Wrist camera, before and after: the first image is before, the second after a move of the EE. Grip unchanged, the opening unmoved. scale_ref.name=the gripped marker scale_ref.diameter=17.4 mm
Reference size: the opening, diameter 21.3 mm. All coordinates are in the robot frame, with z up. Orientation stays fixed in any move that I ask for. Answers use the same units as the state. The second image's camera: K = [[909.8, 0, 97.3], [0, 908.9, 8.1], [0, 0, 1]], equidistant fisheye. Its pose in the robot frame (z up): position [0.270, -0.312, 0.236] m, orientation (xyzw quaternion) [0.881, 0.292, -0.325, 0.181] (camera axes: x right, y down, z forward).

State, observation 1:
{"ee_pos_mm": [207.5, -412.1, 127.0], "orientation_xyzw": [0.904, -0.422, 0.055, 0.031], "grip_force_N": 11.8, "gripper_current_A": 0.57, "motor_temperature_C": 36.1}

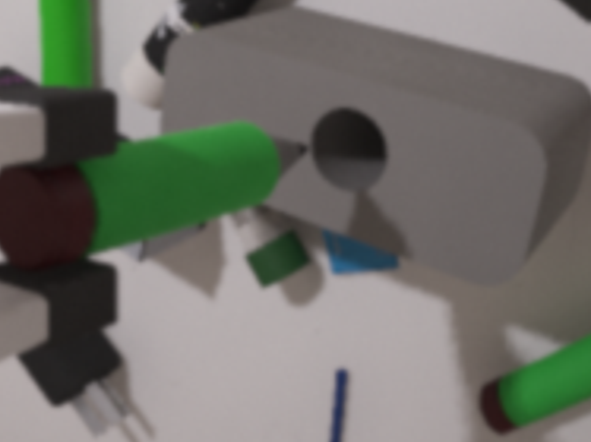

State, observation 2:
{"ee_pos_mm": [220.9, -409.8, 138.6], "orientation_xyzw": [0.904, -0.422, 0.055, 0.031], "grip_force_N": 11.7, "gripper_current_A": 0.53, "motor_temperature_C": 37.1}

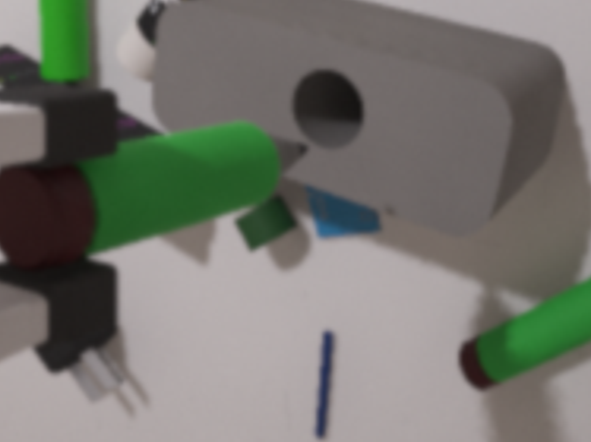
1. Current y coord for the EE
-409.8

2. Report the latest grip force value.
11.7 N
